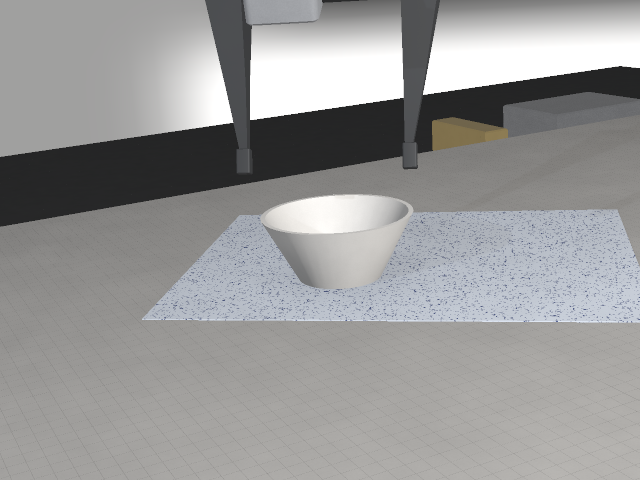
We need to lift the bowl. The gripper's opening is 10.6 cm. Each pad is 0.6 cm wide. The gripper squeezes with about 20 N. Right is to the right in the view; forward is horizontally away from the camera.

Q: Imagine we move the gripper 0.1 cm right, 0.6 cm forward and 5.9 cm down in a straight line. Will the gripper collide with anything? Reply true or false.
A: true
